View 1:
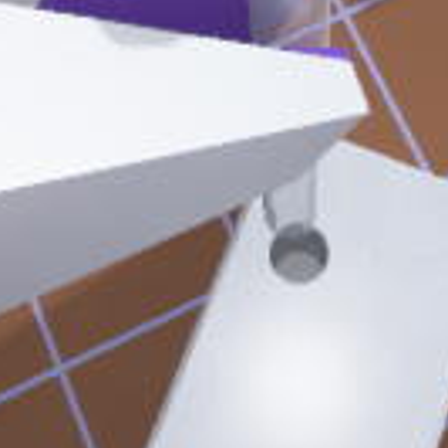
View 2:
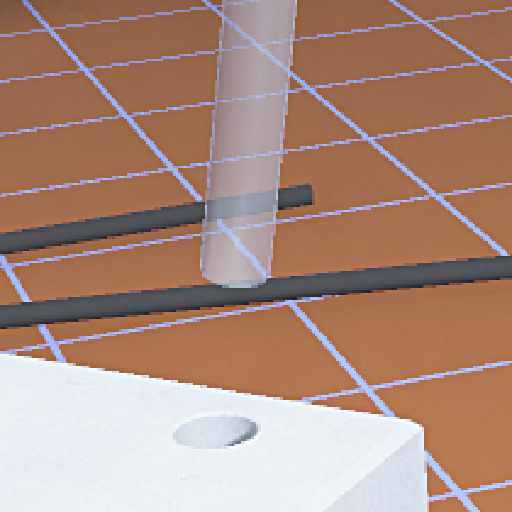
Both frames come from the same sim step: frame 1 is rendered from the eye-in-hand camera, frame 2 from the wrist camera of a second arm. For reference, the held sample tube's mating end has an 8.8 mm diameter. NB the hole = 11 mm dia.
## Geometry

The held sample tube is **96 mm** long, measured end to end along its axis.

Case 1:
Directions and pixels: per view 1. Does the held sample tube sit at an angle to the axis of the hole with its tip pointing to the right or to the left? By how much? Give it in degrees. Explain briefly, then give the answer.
Tip at [290, 215]
50 mm back along its center line: [289, 85]
If it were straight, that would be at [285, 150]
The difference has a component of 4.3 px to the right
At about 8.13 px/mm, that's 4.3 / 8.13 = 0.5 mm
Its rear end leans asin(0.5 / 50) = 1° that way, so its tip points to the left
Answer: 1° left
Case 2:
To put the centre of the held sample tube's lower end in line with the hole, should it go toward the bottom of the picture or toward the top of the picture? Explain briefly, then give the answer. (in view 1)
Tip at [290, 215], hole at [298, 253]
Gap along the axis ≈ 20.6 mm
Pushed straight in, it lands at [291, 232]
Its miss has a component of 21.1 px toward the top of the picture
Scale that way ≈ 5.43 px/mm
Offset = 21.1 / 5.43 = 3.9 mm
Answer: down
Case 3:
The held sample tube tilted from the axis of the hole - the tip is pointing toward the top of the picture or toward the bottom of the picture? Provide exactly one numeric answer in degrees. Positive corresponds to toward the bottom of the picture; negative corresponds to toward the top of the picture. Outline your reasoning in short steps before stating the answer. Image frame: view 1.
Tip at [290, 215]
50 mm back along its center line: [289, 85]
If it were straight, that would be at [285, 150]
The difference has a component of 66.6 px toward the top of the picture
At about 7.95 px/mm, that's 66.6 / 7.95 = 8.4 mm
Its rear end leans asin(8.4 / 50) = 10° that way, so its tip points toward the bottom of the picture
Answer: 10
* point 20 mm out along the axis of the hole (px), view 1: [297, 238]
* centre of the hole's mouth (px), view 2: [215, 429]
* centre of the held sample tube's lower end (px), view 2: [234, 275]
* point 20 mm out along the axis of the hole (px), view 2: [202, 284]
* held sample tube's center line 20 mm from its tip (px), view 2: [248, 126]
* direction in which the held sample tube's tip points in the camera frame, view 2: [-0.11, 0.93, 0.35]
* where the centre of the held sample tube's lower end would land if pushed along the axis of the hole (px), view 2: [246, 425]
